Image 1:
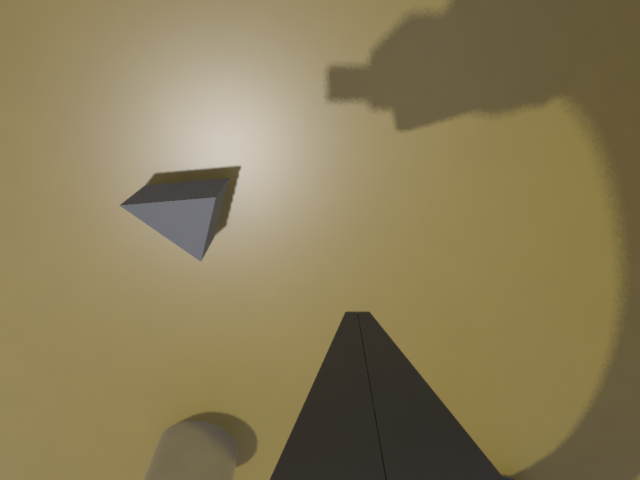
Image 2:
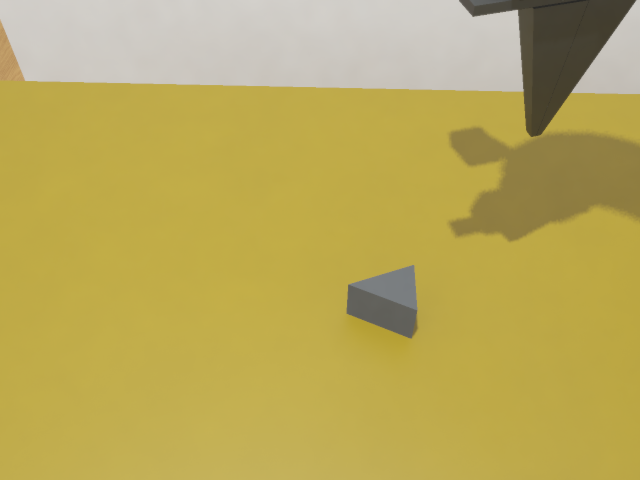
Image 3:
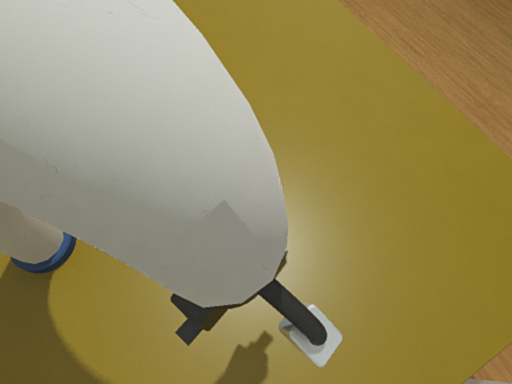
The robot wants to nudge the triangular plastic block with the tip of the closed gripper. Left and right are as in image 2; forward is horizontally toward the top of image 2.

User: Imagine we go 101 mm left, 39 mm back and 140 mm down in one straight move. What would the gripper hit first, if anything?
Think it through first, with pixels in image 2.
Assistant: Path of the gripper's tip: (533, 133) to (346, 329)
Height above the table: 131 mm to -8 mm
After 126 mm, a finger hits the triangular plastic block at (395, 276).
Answer: The triangular plastic block
